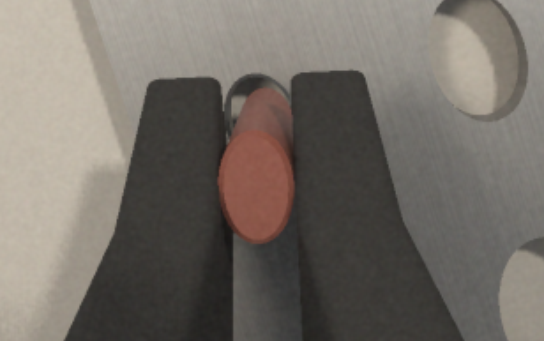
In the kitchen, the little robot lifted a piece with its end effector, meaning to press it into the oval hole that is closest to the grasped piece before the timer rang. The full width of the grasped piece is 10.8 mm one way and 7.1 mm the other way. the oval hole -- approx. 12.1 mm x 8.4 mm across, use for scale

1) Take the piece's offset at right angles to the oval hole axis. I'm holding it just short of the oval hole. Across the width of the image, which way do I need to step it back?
To the left.

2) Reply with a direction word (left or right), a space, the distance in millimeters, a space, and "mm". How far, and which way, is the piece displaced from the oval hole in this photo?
right 0.6 mm

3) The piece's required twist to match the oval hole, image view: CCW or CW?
CCW

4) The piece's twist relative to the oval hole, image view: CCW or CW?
CW

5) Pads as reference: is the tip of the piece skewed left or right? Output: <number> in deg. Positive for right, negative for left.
1
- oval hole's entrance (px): [262, 123]
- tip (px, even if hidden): [266, 130]
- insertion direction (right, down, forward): [0.07, -0.09, 0.99]
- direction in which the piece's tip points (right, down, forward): [0.07, -0.09, 0.99]

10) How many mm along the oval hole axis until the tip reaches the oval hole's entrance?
Can't tell exactly when looking along the axis: roughly 0 to 11 mm. A look from the side would help.
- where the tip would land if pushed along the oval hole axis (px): [267, 126]
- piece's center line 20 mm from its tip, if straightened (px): [261, 158]
